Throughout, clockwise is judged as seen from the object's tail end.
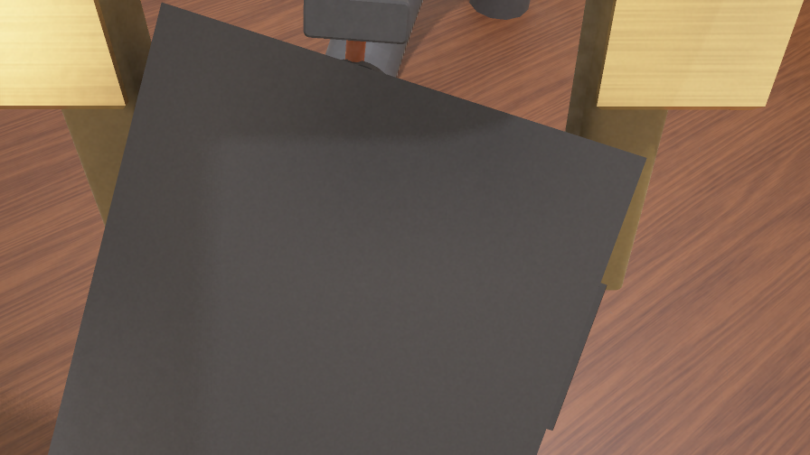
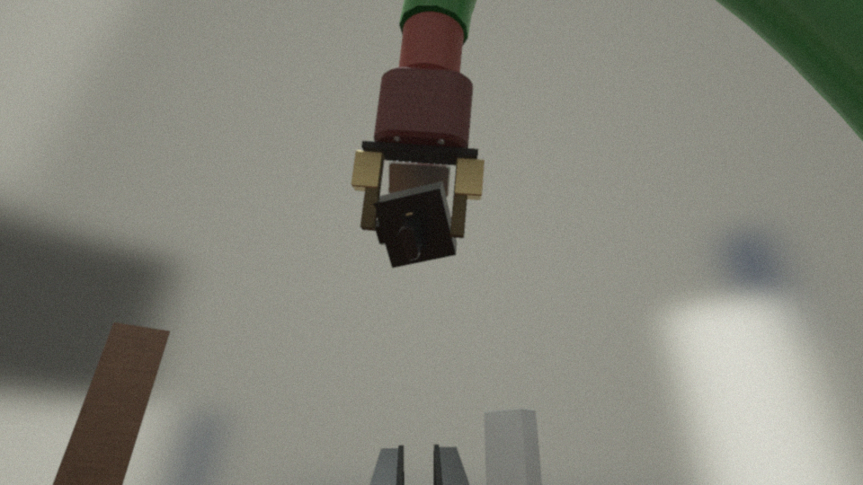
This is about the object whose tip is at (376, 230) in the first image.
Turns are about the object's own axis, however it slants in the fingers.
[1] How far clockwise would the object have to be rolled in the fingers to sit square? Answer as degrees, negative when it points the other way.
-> -17
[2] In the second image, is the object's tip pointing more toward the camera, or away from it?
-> Toward
